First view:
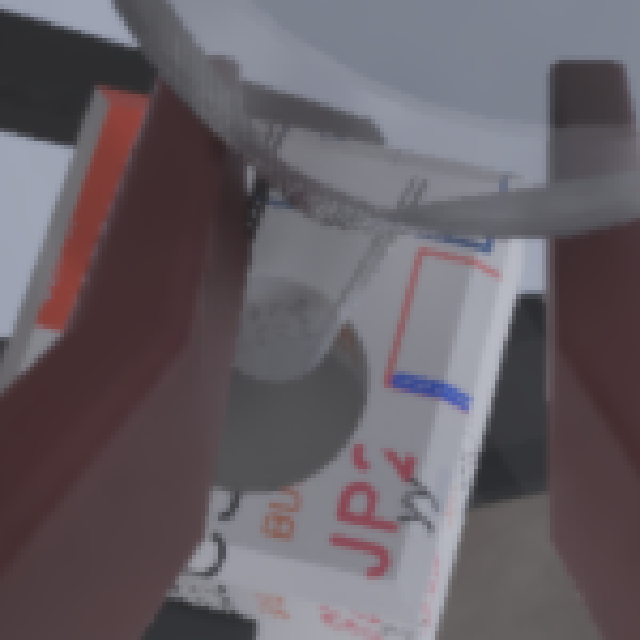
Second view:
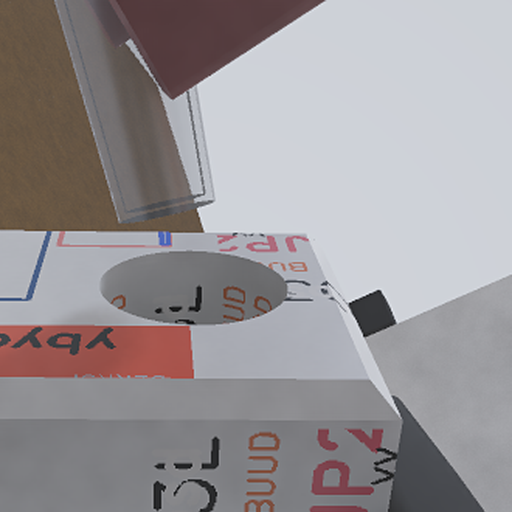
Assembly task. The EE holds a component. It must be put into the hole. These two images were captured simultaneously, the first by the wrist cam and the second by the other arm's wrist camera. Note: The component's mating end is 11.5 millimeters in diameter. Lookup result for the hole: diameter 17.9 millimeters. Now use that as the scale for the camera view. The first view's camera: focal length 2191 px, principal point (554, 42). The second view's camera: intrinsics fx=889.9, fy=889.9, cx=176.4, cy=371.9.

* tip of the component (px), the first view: (271, 327)
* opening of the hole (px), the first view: (255, 382)
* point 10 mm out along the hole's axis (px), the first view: (243, 342)
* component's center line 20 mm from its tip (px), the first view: (331, 191)
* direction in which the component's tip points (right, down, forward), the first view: [-0.31, 0.57, 0.76]
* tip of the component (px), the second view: (167, 211)
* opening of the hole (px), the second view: (193, 284)
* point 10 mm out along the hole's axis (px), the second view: (196, 181)
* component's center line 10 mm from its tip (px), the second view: (142, 101)
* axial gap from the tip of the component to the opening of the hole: 7 mm
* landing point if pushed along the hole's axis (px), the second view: (166, 279)
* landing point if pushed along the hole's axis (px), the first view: (278, 355)

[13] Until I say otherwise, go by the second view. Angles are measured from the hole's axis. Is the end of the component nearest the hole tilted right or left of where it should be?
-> right

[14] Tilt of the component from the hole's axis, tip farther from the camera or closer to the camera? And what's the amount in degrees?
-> 13.8° closer

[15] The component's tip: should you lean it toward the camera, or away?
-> away

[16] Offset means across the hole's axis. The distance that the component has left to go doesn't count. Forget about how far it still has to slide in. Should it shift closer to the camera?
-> Yes
